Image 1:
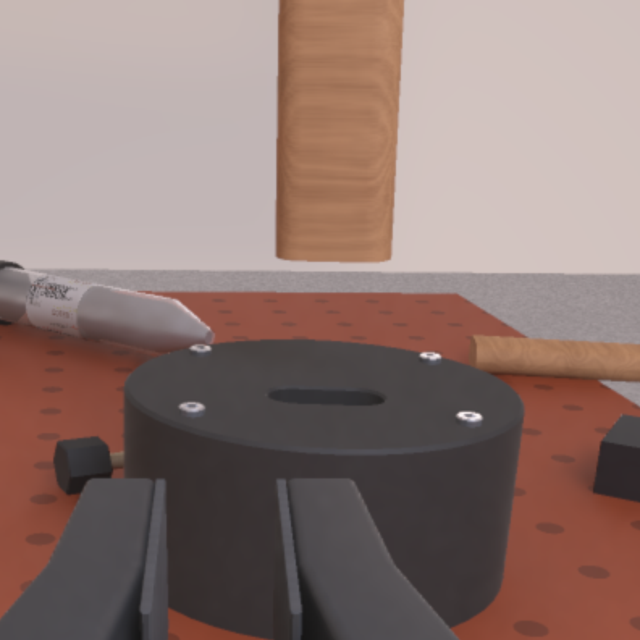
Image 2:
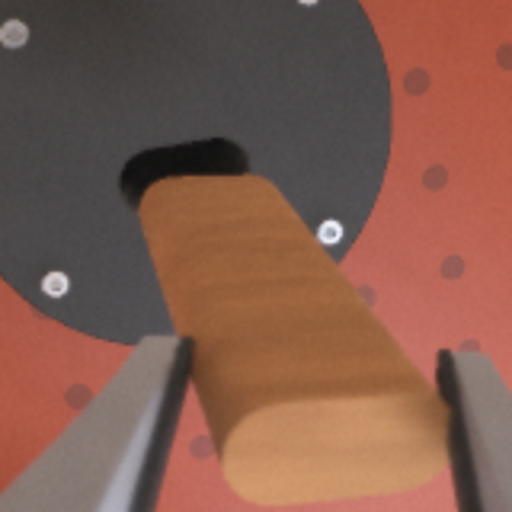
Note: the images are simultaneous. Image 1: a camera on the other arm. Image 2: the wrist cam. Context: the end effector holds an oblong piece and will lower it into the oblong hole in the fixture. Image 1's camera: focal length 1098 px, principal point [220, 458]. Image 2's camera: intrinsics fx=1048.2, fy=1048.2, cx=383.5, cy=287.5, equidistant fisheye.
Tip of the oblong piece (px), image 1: [332, 256]
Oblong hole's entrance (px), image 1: [326, 395]
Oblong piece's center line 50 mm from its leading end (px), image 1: [340, 26]
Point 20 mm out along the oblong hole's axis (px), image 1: [331, 314]
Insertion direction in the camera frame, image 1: [-0.03, 0.94, 0.34]
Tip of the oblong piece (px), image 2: [211, 209]
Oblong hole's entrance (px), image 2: [184, 175]
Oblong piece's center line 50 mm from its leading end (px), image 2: [267, 312]
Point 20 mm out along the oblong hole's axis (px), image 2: [201, 200]
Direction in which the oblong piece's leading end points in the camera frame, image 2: [-0.31, -0.36, 0.88]
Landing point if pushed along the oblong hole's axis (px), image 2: [182, 167]
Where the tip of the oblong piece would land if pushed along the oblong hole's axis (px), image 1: [324, 393]
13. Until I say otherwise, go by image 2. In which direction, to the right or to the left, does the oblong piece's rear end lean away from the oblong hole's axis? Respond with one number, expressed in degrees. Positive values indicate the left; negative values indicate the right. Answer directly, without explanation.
+2
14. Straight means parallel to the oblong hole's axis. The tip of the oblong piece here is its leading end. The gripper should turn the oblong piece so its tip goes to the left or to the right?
So the tip goes to the left.
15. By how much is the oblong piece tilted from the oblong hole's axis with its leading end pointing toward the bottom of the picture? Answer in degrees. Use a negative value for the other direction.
-1
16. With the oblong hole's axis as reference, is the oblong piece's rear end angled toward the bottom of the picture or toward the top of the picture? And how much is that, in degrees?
Down, 1 degree
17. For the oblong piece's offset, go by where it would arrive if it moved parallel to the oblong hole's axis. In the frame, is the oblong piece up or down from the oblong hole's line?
It's up from the line in the frame.
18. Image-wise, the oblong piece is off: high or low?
High
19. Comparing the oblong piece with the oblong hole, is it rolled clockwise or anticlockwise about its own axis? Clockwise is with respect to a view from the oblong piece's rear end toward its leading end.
Clockwise
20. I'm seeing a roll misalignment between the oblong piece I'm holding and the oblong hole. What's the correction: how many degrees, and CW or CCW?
8° CCW
